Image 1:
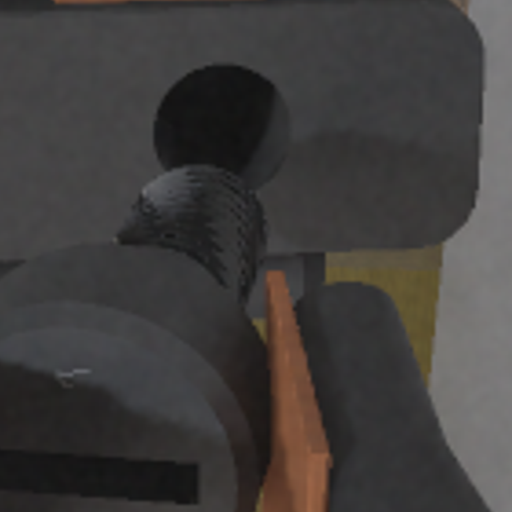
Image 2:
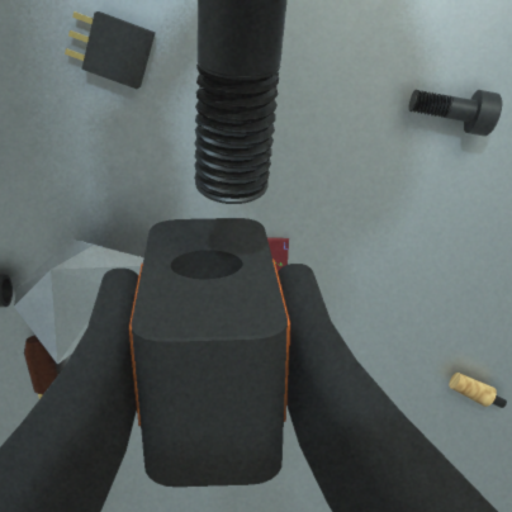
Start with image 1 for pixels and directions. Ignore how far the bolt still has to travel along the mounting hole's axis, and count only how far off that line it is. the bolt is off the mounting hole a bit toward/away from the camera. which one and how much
away, 3 mm
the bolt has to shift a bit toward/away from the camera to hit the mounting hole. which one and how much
toward, 3 mm
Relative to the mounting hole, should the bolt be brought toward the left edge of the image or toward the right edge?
It should be brought toward the right edge.
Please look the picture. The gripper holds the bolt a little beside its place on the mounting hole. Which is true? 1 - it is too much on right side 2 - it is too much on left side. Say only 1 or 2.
2
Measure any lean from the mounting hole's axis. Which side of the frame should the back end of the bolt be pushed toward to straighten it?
Right
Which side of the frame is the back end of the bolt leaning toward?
Left
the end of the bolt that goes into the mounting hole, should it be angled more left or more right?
left
